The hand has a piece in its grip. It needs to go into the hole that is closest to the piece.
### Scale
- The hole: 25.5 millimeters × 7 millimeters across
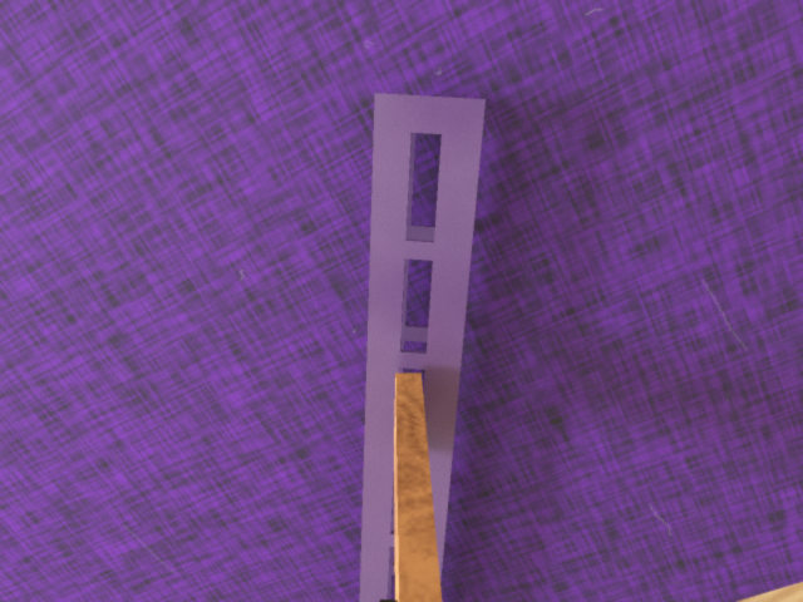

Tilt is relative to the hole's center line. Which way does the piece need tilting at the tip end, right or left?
Right
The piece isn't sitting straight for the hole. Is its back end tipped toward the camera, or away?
Away
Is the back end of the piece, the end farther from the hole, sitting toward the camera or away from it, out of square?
Away from it
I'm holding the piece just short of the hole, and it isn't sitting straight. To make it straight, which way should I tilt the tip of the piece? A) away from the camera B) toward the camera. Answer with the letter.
A
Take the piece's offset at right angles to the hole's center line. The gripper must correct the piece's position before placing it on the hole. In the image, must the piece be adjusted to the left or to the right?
To the right
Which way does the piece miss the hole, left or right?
left
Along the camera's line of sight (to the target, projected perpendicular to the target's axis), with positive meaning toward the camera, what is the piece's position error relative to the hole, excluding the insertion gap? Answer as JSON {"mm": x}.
{"mm": 2}
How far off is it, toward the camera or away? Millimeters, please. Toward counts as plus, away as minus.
+2 mm
